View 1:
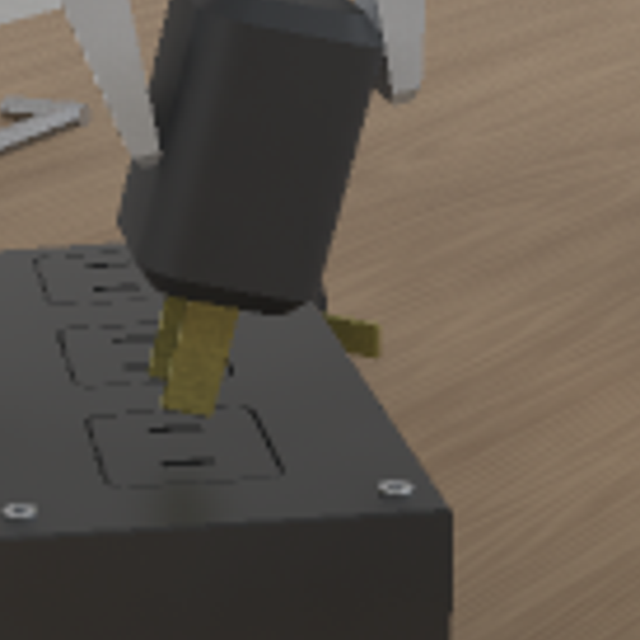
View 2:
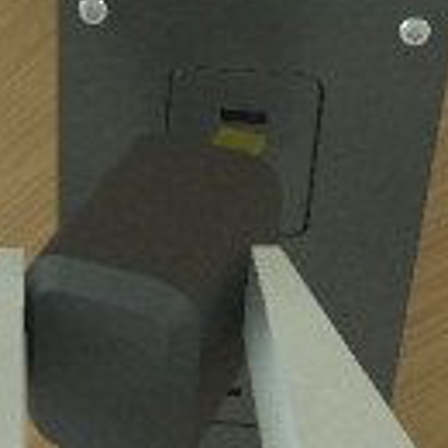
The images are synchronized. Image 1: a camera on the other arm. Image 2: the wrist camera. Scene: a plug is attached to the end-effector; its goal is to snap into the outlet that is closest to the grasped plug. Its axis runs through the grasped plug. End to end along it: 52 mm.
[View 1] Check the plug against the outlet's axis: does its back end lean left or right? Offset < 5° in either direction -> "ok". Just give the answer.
Right
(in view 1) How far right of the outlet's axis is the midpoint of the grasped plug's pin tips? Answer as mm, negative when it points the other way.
0
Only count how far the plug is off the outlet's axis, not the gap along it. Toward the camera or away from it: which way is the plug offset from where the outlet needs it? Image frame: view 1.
Toward
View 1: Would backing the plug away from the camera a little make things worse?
No
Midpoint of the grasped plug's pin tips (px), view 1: (178, 396)
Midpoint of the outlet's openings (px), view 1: (181, 445)
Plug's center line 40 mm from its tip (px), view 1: (257, 83)
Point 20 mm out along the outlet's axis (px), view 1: (178, 292)
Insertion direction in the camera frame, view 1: [0.08, 0.94, 0.33]
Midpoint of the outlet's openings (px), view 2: (240, 154)
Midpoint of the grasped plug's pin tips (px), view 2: (240, 173)
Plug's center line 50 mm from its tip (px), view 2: (103, 375)
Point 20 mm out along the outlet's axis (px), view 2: (230, 228)
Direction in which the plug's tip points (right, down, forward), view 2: [0.43, -0.55, 0.72]
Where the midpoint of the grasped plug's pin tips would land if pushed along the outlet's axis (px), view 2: (243, 149)
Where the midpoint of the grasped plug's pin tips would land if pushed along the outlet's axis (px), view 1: (179, 448)
